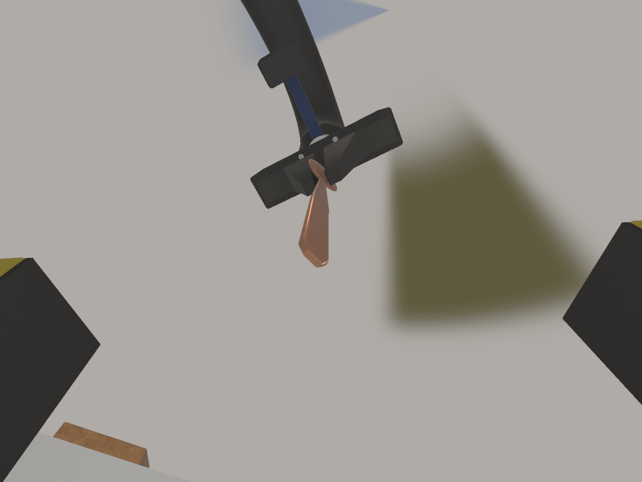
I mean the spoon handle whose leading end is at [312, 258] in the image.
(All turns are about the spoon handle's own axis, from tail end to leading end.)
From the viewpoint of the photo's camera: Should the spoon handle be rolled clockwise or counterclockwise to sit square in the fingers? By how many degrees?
17.4 degrees clockwise
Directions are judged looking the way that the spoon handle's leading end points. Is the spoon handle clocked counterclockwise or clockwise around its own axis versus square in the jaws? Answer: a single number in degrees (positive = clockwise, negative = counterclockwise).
17.4
